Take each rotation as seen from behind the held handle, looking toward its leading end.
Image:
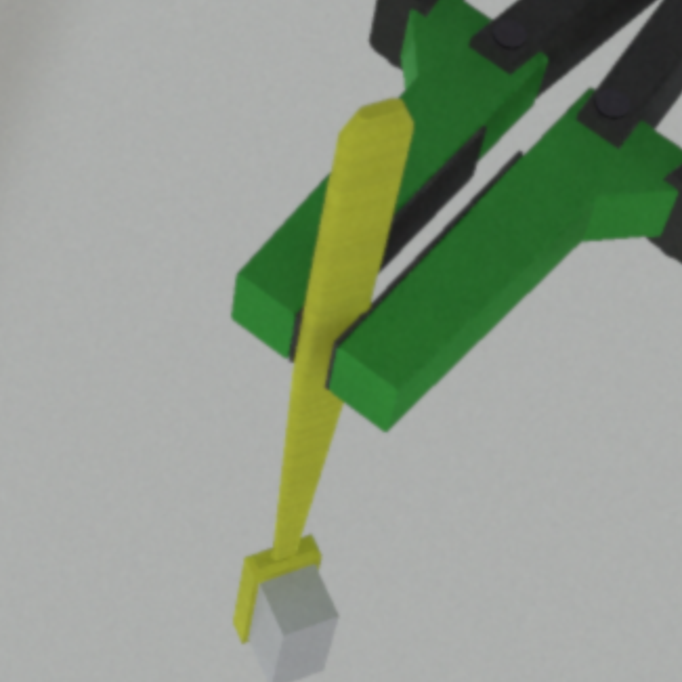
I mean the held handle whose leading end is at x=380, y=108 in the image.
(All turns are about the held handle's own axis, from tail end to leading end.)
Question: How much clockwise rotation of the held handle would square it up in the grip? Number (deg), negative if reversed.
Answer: +28
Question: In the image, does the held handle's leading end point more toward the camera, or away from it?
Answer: Toward
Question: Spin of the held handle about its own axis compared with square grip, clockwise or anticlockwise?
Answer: Anticlockwise
